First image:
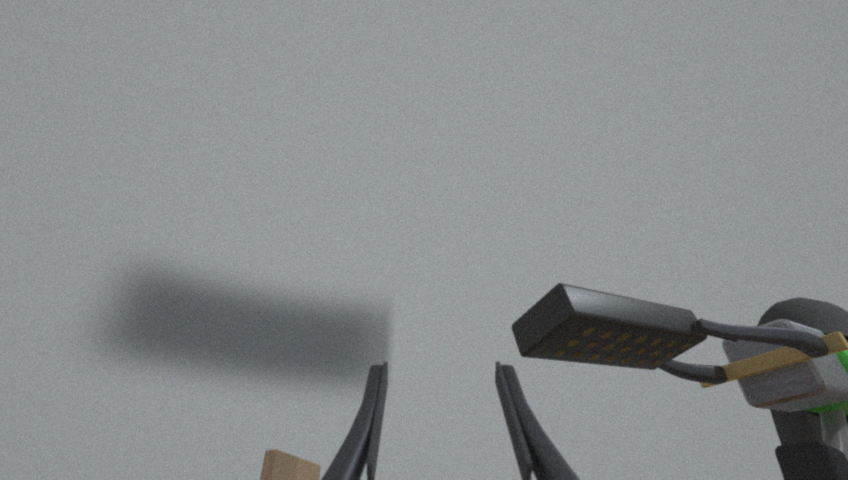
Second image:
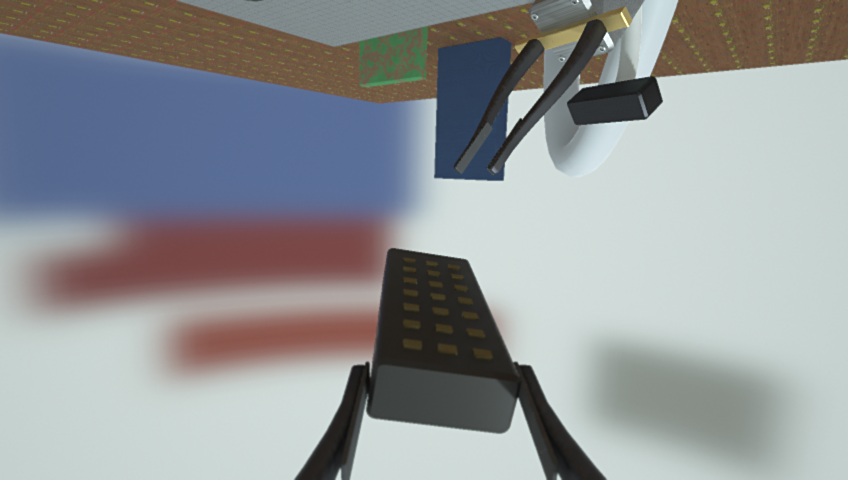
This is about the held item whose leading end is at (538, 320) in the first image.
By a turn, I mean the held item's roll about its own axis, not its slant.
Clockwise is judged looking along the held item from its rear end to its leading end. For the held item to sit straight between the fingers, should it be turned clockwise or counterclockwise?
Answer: Counterclockwise
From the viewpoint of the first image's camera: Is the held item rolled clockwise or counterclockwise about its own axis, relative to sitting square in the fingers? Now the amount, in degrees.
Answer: 9.9 degrees counterclockwise
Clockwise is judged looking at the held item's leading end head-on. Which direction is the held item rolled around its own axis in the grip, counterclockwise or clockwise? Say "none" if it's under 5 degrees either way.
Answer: Counterclockwise
